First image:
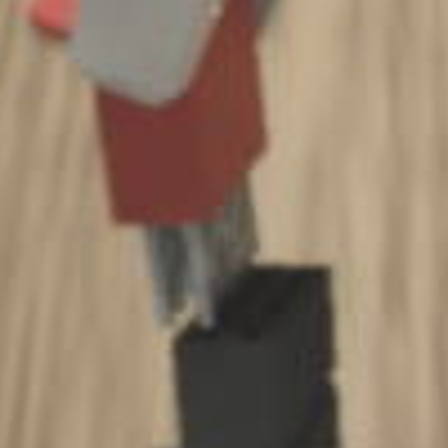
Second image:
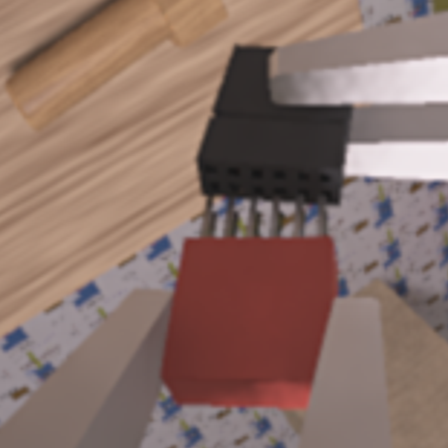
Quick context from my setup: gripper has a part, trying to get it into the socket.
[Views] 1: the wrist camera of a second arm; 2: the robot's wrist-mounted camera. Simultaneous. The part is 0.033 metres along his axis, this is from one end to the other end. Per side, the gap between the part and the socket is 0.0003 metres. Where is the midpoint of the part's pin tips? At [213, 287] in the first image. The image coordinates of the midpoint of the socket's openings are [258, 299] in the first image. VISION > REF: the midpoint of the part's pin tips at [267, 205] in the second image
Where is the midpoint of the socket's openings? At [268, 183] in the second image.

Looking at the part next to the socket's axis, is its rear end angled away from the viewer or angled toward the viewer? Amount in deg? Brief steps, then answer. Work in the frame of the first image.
If it were straight, the part would be seen about 73° from end-on
It's seen about 71° from end-on
Its rear end leans 73 - 71 = 2° toward the viewer, so its leading end points away from the viewer
So: toward, 2 deg
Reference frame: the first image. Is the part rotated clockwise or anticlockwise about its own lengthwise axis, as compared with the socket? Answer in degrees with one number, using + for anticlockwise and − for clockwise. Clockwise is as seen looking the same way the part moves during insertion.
4
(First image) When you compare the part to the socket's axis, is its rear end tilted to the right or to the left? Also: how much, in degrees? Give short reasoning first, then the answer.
Leading end at [213, 287]
10 mm back along its center line: [196, 175]
If it were straight, that would be at [207, 173]
The difference has a component of 10.6 px to the left
At about 11.83 px/mm, that's 10.6 / 11.83 = 0.9 mm
Its rear end leans asin(0.9 / 10) = 5° that way, so its leading end points to the right
So: left, 5 deg
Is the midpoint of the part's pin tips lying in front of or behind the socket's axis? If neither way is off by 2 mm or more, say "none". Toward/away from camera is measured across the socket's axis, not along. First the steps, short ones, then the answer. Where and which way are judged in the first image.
The first image: leading end at [213, 287], socket at [258, 299]
The second image: leading end at [267, 205], socket at [268, 183]
Let g be the gap along the axis, d the offset away from the first image's camera, and s the offset to the right in the first image
s ≈ -3.7 mm
In the first image it looks 1.2 mm out along the axis: 0.95 g + 0.31 d + 0.01 s = 1.2
In the second image it looks 0.6 mm across the axis (right is positive): -0.86 d - 0.52 s = 0.6
Solving: g = 0.8 mm, d = 1.5 mm
So: none
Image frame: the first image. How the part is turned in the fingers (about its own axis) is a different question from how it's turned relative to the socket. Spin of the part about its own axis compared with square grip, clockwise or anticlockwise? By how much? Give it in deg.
0 deg
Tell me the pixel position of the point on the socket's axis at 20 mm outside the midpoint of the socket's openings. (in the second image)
[246, 285]
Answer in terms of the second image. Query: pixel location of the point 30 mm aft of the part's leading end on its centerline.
[249, 377]
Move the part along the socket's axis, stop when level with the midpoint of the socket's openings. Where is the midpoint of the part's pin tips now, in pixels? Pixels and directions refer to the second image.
[268, 202]
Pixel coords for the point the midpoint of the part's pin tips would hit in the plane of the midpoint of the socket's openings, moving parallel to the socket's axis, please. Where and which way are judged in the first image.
[214, 296]
